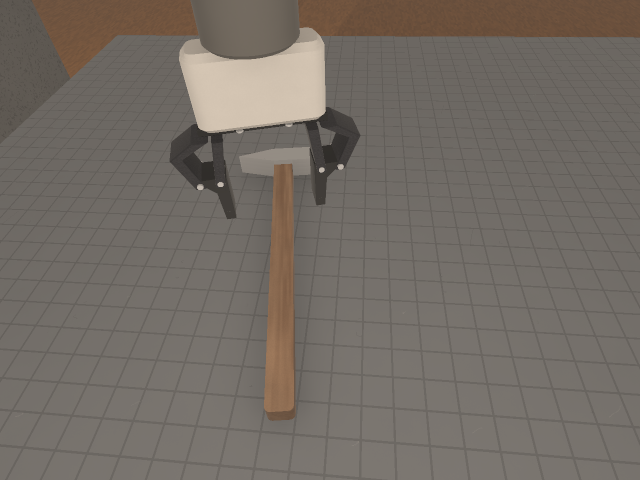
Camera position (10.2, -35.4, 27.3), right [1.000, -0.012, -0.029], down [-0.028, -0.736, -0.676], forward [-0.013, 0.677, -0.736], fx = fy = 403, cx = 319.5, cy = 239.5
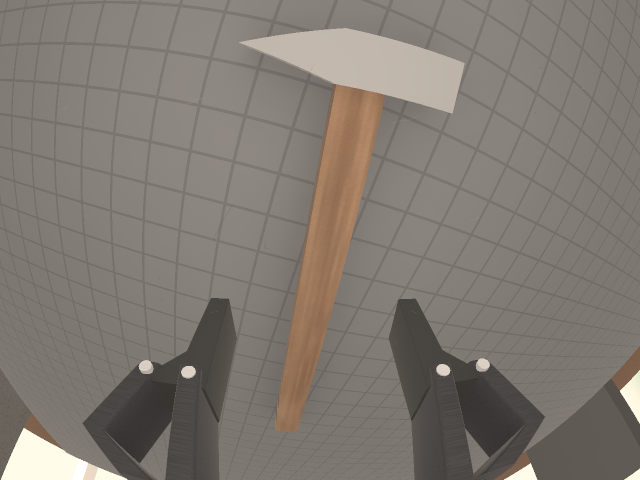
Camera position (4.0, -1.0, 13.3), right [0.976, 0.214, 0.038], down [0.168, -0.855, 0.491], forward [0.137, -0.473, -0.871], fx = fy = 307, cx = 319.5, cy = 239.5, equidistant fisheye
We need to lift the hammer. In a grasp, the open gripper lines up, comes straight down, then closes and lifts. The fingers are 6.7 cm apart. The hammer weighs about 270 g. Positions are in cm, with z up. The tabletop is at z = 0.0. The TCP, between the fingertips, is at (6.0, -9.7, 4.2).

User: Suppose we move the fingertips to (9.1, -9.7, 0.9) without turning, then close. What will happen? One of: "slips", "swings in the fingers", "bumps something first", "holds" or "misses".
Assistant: bumps something first
